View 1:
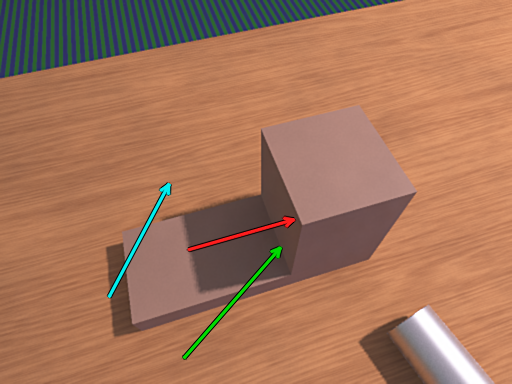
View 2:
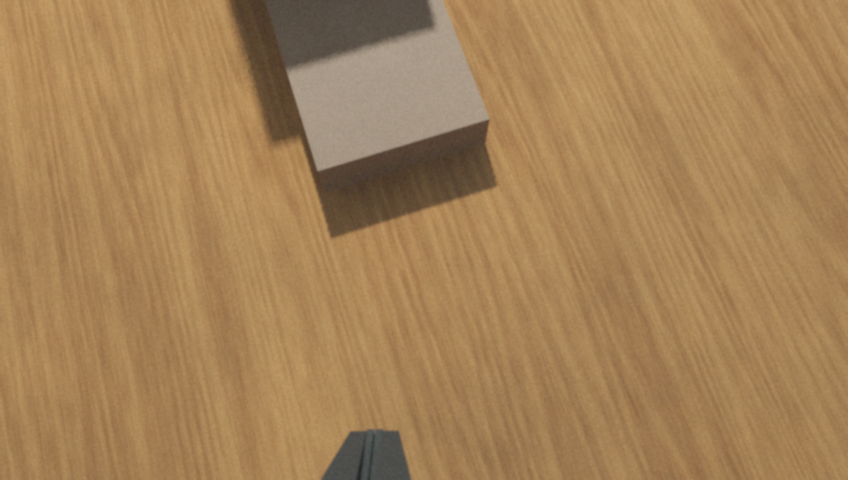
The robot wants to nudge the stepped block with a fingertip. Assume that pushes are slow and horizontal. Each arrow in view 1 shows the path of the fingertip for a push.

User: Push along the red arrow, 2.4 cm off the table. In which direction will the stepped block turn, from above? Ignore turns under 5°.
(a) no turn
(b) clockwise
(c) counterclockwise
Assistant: a
